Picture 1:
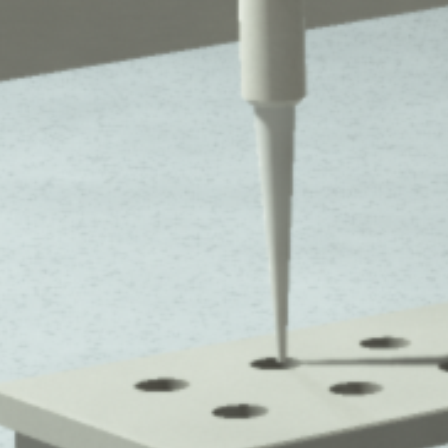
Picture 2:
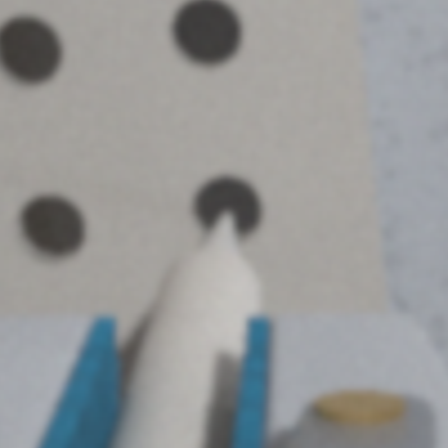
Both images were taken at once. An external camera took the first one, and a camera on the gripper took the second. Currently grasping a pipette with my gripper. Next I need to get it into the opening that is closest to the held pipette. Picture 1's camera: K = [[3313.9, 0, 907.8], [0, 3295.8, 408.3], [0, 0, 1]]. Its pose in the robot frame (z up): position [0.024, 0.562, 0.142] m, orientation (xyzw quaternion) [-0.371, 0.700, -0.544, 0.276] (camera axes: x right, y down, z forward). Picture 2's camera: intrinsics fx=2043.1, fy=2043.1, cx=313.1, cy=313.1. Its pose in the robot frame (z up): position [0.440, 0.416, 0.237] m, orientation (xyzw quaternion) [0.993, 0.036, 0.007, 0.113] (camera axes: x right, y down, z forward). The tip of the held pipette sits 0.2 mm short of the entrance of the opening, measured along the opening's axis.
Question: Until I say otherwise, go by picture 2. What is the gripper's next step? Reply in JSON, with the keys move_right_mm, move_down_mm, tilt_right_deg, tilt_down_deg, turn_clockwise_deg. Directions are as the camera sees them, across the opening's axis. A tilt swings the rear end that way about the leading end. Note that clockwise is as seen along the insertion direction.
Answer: {"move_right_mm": 0.0, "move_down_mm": -0.7, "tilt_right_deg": 0, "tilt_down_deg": 0, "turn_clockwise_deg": 0}
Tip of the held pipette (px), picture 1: [281, 361]
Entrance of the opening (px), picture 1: [276, 363]
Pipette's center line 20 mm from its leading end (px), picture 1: [277, 219]
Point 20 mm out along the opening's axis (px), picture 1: [272, 221]
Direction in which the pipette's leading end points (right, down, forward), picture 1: [-0.02, 0.97, 0.25]
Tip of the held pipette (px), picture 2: [226, 218]
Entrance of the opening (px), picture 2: [226, 210]
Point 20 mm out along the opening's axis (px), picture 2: [219, 248]
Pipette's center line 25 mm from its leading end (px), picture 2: [216, 267]
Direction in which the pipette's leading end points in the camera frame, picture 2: [0.00, -0.23, 0.97]
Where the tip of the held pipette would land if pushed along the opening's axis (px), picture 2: [226, 218]
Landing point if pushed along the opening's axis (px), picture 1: [281, 362]
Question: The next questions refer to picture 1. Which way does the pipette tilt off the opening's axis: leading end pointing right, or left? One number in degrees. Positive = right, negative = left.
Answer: -0.1
